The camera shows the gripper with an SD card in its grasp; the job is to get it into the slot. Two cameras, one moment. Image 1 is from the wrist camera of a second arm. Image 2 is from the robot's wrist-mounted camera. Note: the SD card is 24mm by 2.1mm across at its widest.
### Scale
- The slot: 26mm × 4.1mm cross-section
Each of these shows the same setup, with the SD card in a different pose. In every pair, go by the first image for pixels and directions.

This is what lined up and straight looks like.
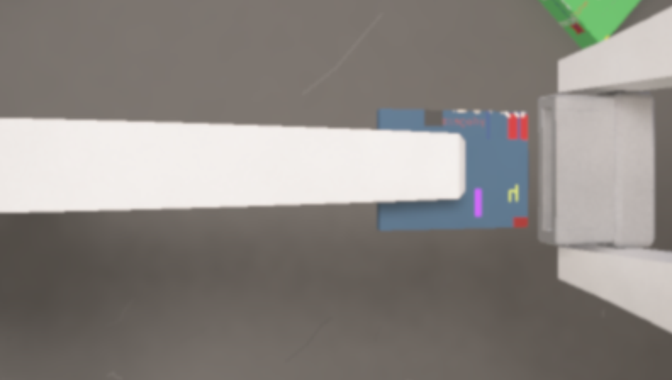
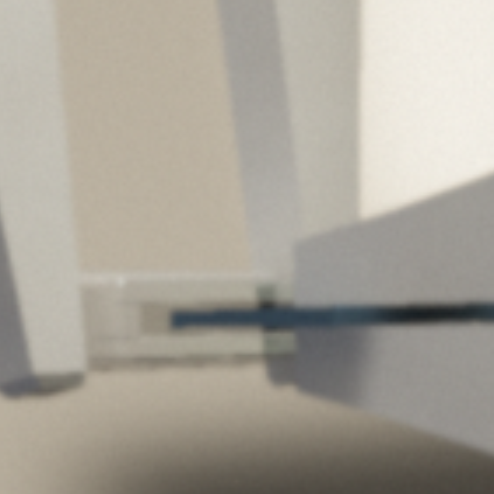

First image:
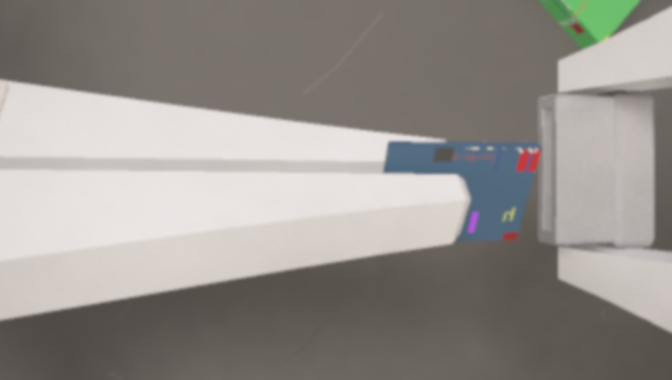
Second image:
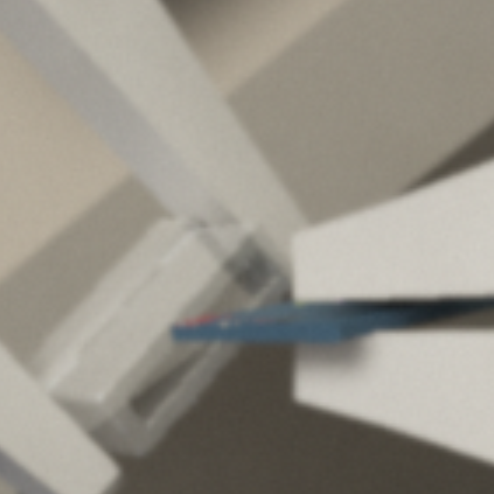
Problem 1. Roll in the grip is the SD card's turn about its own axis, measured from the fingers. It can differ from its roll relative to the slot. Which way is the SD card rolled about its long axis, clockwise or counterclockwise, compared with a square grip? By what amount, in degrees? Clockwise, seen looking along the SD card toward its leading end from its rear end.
8 degrees counterclockwise
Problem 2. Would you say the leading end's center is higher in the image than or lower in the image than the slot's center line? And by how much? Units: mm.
5.0 mm lower
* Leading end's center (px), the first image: (527, 192)
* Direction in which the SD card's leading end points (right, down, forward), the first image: [0.95, 0.00, 0.30]
